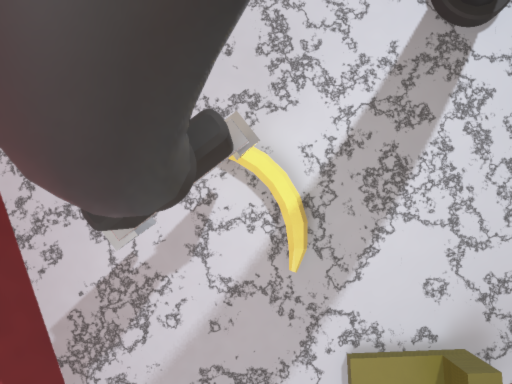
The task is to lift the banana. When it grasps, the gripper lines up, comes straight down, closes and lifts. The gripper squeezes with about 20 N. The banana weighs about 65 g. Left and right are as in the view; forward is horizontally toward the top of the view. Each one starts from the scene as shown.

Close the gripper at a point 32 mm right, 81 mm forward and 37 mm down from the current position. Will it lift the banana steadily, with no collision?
No

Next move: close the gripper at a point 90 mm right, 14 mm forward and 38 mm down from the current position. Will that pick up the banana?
Yes.

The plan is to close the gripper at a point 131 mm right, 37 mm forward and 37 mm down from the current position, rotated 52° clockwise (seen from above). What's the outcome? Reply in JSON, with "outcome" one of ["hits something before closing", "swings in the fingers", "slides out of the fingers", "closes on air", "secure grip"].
{"outcome": "closes on air"}

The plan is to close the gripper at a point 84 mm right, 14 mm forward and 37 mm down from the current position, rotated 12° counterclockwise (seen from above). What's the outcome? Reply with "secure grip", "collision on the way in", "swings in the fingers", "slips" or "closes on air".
secure grip
